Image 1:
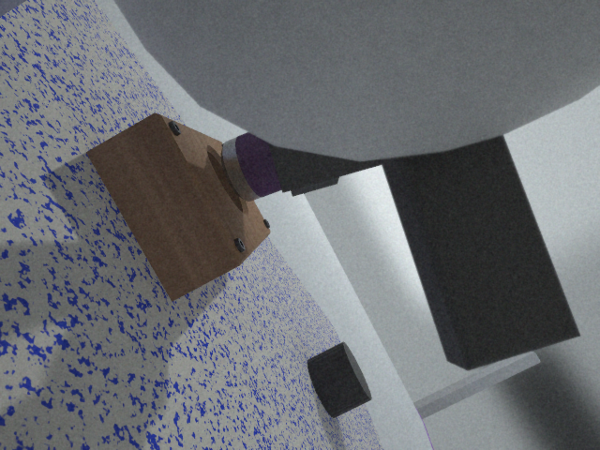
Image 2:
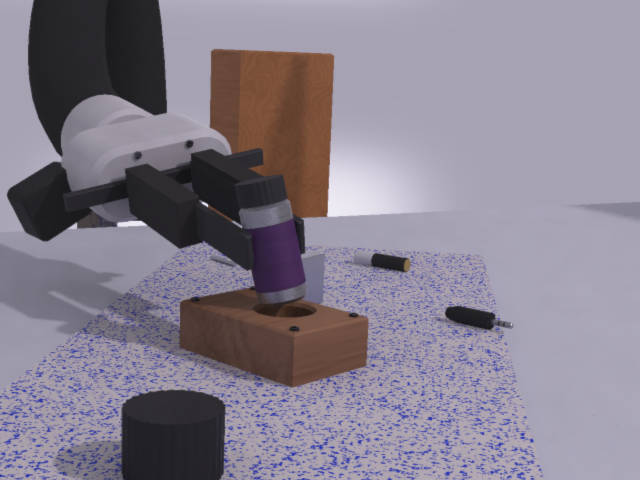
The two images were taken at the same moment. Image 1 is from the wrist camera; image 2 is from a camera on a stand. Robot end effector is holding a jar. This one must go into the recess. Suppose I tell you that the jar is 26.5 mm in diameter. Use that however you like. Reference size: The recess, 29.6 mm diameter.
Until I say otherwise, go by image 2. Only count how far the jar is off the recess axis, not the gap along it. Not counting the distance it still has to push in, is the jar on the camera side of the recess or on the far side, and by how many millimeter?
On the far side, 2.2 mm.
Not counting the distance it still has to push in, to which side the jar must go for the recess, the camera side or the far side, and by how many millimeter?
To the camera side, 2.2 mm.
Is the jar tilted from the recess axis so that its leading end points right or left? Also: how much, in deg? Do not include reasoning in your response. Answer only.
13° right
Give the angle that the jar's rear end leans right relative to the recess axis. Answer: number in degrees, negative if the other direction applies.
-13
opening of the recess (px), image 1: x=228, y=180
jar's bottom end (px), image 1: x=235, y=173
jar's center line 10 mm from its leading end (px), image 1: x=256, y=164
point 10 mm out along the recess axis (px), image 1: x=248, y=169
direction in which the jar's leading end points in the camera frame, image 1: [-0.92, 0.31, 0.25]
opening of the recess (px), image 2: x=284, y=309
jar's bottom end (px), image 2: x=283, y=300
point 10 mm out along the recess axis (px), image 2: x=285, y=290
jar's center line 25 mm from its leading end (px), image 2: x=274, y=253
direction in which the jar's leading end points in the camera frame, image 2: [0.19, 0.97, 0.16]
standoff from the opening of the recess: 0.43 cm
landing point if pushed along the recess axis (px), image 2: x=283, y=308
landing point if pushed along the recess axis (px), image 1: x=226, y=178
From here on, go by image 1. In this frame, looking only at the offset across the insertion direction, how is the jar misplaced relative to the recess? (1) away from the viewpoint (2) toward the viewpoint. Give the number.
2
